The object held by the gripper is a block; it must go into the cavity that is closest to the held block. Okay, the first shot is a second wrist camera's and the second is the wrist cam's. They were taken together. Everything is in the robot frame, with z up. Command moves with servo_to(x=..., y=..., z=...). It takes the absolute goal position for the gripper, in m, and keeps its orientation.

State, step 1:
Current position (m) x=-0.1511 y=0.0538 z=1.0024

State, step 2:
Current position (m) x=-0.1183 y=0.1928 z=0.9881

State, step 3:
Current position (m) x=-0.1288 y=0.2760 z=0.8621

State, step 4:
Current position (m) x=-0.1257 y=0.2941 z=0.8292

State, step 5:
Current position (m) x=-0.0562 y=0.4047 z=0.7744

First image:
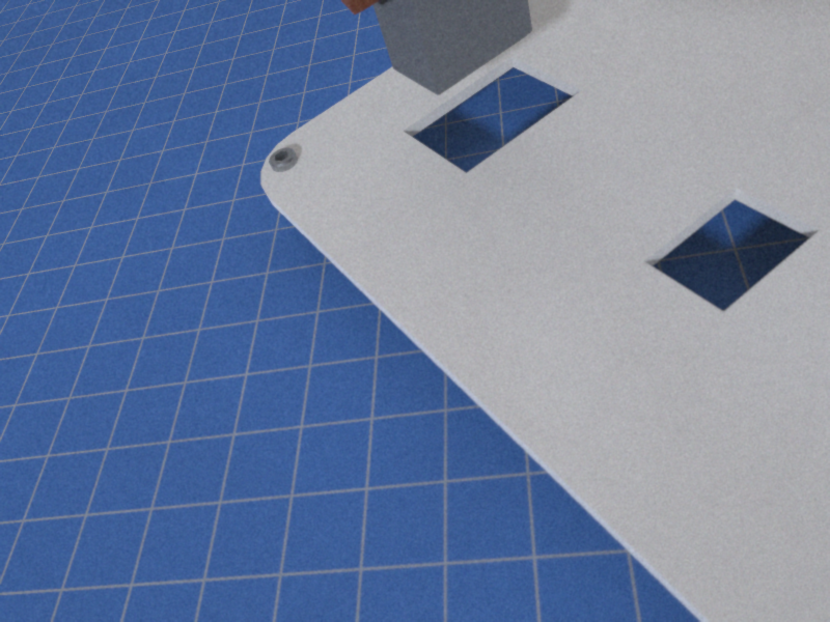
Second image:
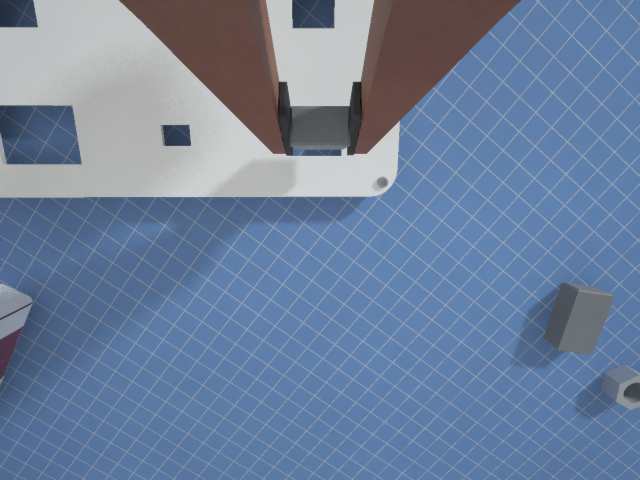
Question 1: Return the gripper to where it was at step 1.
servo_to(x=-0.1511, y=0.0538, z=1.0024)
